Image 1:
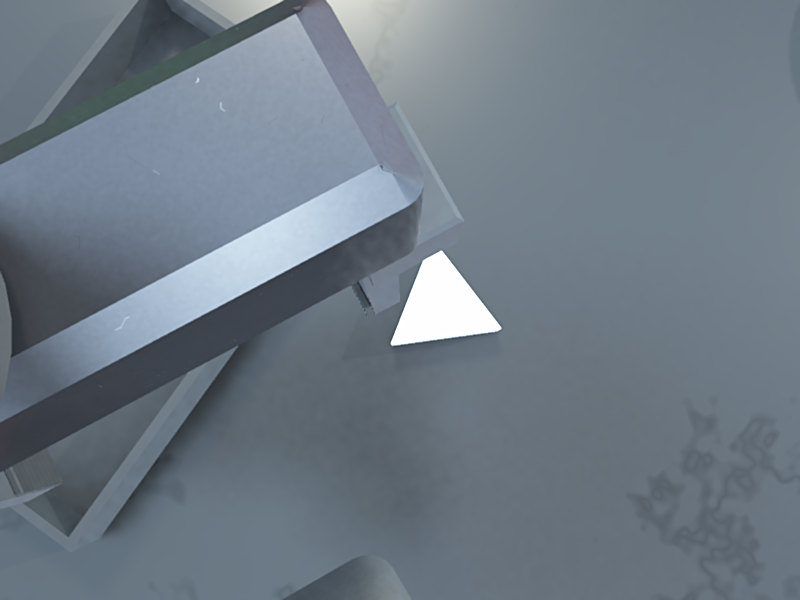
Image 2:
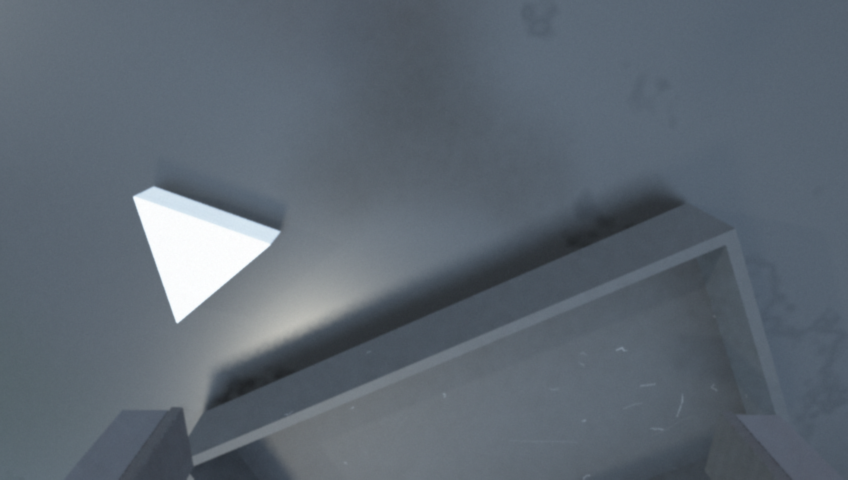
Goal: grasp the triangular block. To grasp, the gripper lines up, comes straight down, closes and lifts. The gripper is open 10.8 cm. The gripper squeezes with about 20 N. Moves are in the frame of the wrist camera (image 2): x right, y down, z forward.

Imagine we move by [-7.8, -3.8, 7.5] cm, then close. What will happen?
It's held firmly, and lifts cleanly.
